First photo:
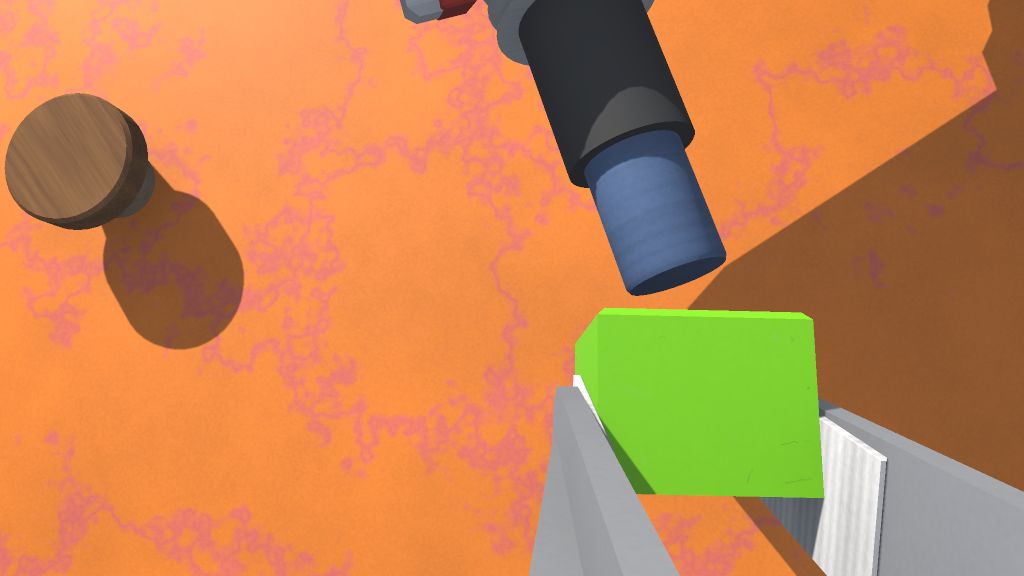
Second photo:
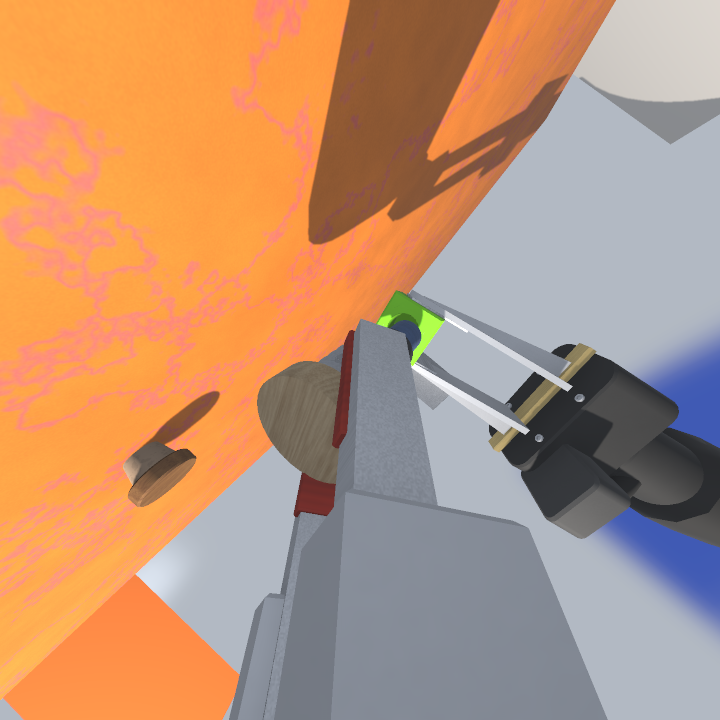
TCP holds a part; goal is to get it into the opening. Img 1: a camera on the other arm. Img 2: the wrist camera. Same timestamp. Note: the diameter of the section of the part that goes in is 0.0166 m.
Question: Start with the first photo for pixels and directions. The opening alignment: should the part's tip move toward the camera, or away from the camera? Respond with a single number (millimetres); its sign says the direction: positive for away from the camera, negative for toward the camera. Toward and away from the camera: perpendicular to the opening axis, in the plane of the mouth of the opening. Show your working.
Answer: Leading end at (677, 277), opening at (673, 326)
Gap along the axis ≈ 7.3 mm
Pushed straight in, it lands at (678, 322)
Its miss has a component of 4.0 px toward the camera
Scale that way ≈ 1.0 px/mm
Offset = 4.0 / 1.0 = 4.0 mm
Final answer: 4.0

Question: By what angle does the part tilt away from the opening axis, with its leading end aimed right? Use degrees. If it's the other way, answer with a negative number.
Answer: 19
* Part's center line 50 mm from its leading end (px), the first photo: (577, 15)
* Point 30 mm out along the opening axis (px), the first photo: (669, 152)
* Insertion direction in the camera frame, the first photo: [-0.02, 0.98, -0.21]
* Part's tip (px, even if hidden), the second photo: (406, 334)
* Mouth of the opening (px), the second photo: (402, 329)
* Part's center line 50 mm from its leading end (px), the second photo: (361, 378)
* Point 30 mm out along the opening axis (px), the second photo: (392, 335)
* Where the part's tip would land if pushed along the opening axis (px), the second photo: (408, 333)
